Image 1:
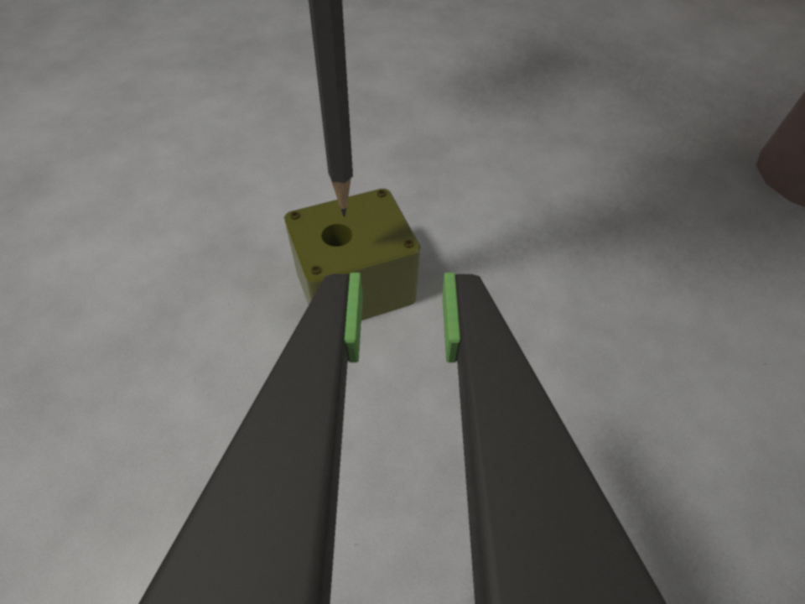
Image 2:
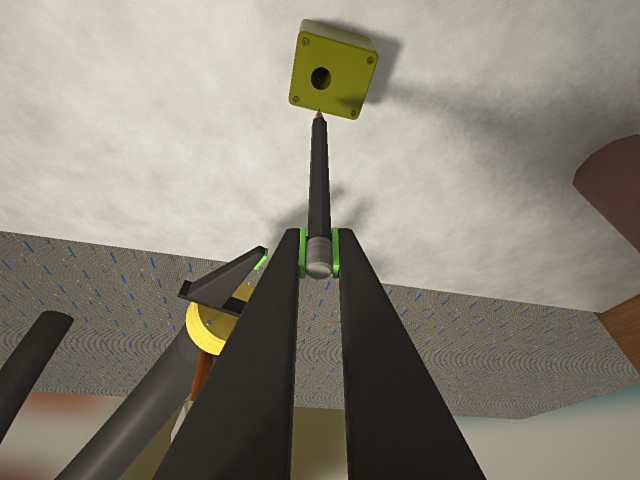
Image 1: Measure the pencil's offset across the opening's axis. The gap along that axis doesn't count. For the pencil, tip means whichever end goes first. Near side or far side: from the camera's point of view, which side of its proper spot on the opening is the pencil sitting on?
Near side

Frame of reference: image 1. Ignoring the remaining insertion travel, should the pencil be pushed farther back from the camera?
Yes.

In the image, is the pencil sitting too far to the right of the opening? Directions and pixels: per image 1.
Yes

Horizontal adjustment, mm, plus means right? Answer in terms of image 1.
-4 mm
